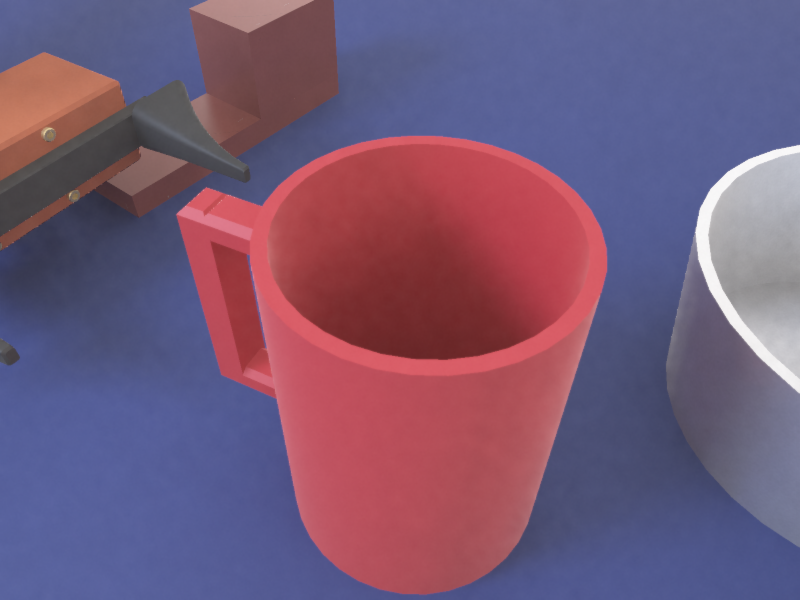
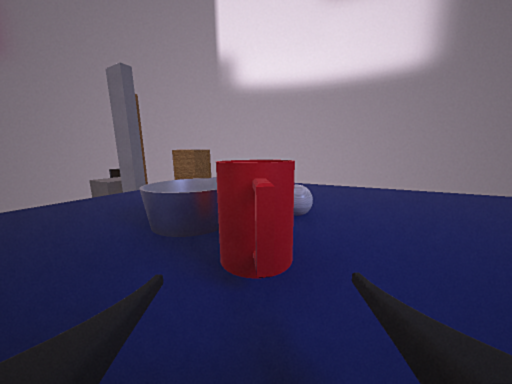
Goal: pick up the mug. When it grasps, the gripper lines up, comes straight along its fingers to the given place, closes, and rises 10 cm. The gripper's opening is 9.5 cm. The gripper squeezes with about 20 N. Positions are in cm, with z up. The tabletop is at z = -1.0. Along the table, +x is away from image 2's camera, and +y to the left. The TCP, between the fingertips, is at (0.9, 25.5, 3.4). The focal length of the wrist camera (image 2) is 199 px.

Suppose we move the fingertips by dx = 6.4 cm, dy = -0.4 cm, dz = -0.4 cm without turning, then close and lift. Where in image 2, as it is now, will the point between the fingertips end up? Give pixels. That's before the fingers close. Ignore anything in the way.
(261, 234)

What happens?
It's held firmly, and lifts cleanly.

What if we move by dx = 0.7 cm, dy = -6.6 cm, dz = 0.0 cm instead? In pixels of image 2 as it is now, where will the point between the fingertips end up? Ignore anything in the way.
(380, 269)

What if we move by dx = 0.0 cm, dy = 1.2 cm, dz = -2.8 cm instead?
(235, 326)
